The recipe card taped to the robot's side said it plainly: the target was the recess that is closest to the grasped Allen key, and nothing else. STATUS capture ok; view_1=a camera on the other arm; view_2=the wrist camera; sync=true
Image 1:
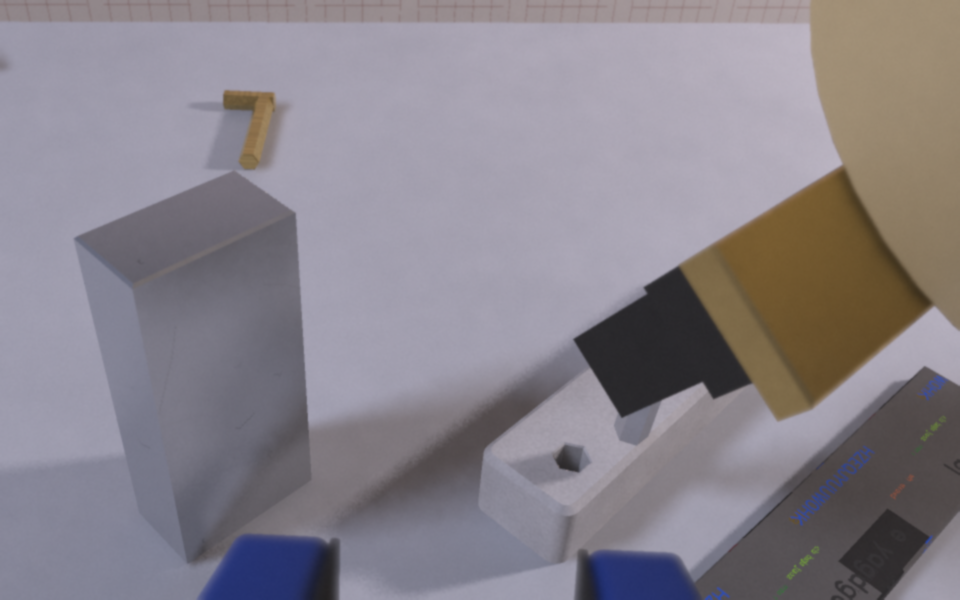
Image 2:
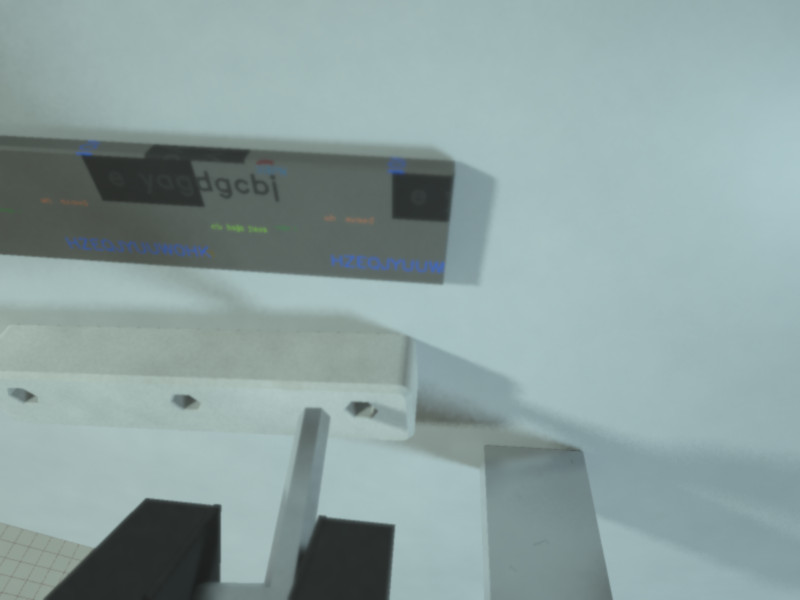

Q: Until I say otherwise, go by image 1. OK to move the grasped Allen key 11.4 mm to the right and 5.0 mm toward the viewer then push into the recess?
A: Not yet. That move goes the wrong way. Tilt the grasped Allen key's rear end 3° to the left and 7° away from the viewer, pivoting on its tip. Turn it 5° anticlockwise, as seen from its rear end. Shift the grasped Allen key 11.4 mm to the left and 5.0 mm toward the viewer. Then push it straight in.
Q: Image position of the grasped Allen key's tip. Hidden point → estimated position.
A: [630, 432]
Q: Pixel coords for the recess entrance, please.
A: [571, 457]
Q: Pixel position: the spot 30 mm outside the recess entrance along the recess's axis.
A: [591, 359]
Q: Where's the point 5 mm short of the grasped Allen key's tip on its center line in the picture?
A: [635, 419]
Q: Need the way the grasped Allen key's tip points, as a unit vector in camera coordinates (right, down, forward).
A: [-0.09, 0.67, 0.74]
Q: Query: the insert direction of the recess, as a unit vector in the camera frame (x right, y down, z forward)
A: [-0.07, 0.77, 0.64]
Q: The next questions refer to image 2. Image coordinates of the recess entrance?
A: [361, 410]
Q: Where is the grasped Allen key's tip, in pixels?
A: [314, 415]
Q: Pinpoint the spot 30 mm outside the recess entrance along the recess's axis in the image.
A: [341, 526]
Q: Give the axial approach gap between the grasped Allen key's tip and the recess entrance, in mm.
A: 7.0
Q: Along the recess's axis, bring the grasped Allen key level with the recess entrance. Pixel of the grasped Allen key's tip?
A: [320, 391]
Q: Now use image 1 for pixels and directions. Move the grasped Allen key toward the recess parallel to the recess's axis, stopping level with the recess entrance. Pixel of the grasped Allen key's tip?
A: [625, 453]
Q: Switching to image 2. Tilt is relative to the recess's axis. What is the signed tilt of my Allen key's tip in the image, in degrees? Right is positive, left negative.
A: -3°
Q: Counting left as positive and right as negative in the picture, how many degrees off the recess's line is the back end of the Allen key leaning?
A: -3°
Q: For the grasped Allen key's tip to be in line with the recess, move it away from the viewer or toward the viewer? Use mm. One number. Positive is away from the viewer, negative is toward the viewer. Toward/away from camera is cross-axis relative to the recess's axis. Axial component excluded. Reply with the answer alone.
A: +5.1
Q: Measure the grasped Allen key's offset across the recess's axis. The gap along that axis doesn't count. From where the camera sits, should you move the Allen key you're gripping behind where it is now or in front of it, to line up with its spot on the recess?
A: Behind
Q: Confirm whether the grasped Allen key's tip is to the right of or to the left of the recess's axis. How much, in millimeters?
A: 11.3 mm left
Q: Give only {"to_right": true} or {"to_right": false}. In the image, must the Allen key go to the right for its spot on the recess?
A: {"to_right": true}
